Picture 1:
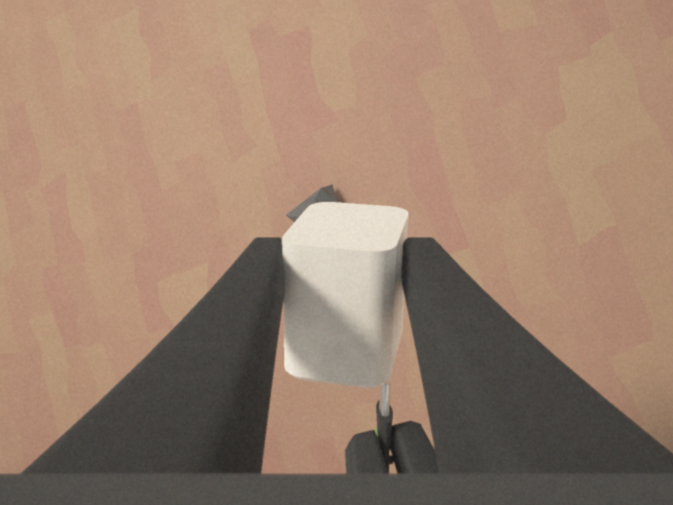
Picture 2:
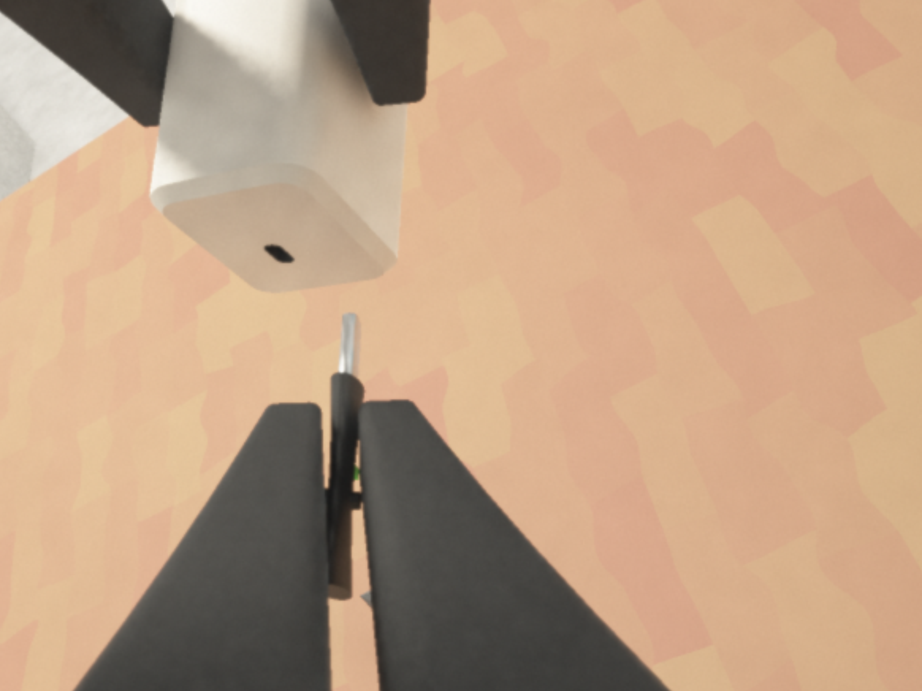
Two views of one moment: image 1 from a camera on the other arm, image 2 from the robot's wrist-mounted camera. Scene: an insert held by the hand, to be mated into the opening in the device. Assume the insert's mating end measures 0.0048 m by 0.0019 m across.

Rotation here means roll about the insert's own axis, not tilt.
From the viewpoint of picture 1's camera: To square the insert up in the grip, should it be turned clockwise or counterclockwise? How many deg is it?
Counterclockwise, 10°
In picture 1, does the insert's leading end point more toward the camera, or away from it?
Toward
